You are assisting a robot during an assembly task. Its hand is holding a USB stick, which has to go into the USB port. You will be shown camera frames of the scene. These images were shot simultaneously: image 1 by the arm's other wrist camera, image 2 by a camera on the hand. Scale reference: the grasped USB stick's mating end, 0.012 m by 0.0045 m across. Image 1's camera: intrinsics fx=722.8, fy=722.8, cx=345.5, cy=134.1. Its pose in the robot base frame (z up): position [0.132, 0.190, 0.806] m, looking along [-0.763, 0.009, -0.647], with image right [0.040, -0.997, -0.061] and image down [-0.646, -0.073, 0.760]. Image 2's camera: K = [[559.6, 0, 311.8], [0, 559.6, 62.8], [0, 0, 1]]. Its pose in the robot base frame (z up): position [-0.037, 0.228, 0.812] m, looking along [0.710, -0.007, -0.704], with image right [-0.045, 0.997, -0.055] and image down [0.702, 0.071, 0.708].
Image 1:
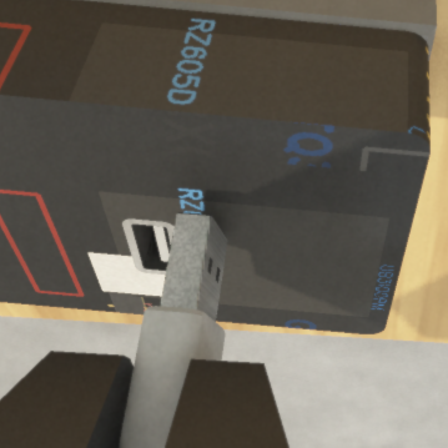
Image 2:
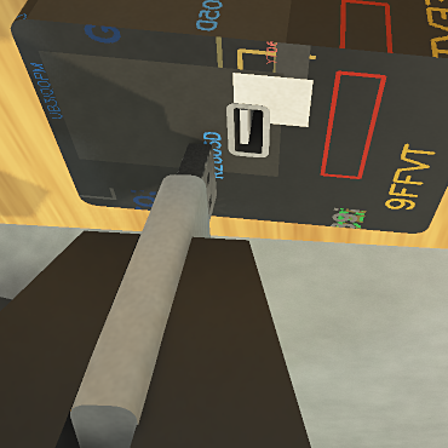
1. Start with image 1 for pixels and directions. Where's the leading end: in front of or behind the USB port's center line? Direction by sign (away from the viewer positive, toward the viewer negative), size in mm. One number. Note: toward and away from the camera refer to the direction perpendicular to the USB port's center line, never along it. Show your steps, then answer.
Image 1: leading end at (203, 226), USB port at (154, 248)
Image 2: leading end at (203, 169), USB port at (248, 131)
Let g be the gap along the axis, d the offset away from image 1's camera, and s the offset to the right in image 1
s ≈ 5.7 mm
In image 1 it looks -4.2 mm out along the axis: 0.87 g + 0.49 d - 0.01 s = -4.2
In image 2 it looks 8.1 mm out along the axis: 0.8 g - 0.6 d - 0.07 s = 8.1
Solving: g = 1.8 mm, d = -11.7 mm
So: -11.7
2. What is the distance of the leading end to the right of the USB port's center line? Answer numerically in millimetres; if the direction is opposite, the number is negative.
+5.7
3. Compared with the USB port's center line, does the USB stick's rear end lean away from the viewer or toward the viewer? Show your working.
If it were straight, the USB stick would be seen about 58° from end-on
It's seen about 75° from end-on
Its rear end leans 75 - 58 = 17° away from the viewer, so its leading end points toward the viewer
So: away
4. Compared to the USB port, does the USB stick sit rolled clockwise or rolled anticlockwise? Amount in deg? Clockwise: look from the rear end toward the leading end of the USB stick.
anticlockwise, 4°
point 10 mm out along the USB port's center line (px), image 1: (137, 312)
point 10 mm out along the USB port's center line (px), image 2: (240, 180)
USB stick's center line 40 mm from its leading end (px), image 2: (136, 378)
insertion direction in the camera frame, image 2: [0.06, -0.71, 0.70]
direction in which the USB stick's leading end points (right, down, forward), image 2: [0.03, -0.47, 0.88]
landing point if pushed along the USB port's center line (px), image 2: (205, 161)
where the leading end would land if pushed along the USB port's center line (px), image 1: (206, 214)
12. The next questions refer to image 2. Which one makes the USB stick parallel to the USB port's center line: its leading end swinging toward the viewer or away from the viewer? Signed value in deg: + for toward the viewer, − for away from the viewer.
+17
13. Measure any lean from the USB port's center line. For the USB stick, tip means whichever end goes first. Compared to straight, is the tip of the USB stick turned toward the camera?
No
